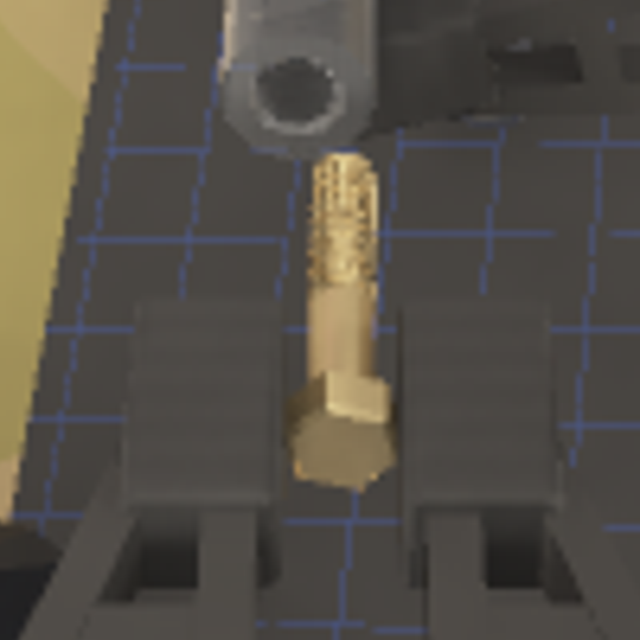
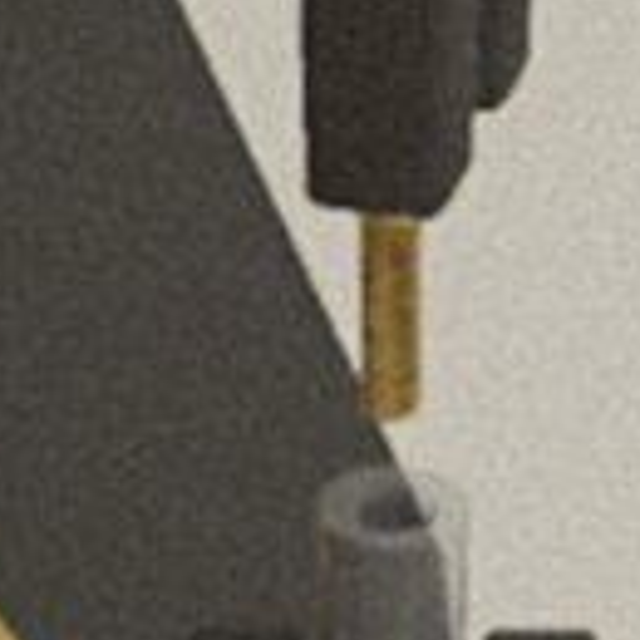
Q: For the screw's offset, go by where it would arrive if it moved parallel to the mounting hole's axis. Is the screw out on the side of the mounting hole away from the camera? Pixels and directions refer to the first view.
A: No

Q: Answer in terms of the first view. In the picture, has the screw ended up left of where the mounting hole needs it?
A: No

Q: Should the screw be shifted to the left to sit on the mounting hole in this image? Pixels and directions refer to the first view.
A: Yes
